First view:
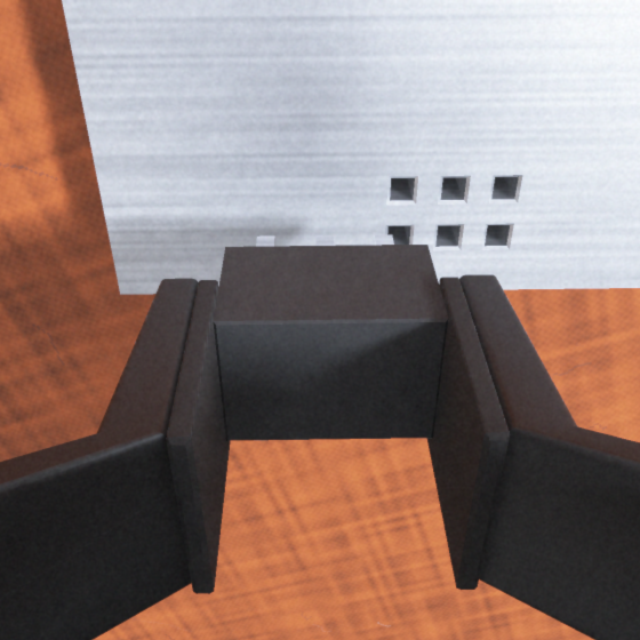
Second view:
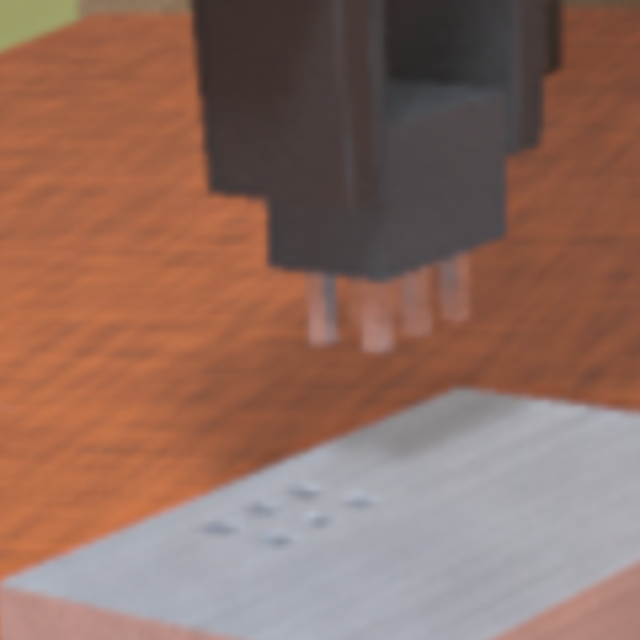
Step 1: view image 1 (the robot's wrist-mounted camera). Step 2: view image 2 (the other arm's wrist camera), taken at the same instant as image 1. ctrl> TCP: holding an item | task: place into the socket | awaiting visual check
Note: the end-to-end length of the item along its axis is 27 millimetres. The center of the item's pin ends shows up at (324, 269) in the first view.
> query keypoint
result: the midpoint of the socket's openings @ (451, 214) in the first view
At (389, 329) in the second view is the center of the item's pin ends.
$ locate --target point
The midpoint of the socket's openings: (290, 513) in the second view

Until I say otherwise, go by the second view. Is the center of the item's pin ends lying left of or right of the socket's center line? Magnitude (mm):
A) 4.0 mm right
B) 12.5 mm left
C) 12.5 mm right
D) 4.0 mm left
C

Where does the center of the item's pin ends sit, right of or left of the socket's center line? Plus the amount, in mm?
12.5 mm right

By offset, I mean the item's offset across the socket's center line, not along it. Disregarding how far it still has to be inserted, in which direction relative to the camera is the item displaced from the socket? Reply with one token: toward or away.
away
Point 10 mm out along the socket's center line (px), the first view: (461, 243)
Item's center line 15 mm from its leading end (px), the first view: (327, 328)
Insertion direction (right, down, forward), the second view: [0.07, 0.89, 0.45]
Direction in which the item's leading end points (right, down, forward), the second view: [0.07, 0.89, 0.45]
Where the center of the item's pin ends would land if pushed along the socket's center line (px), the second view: (393, 468)
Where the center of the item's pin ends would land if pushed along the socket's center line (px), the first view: (321, 215)
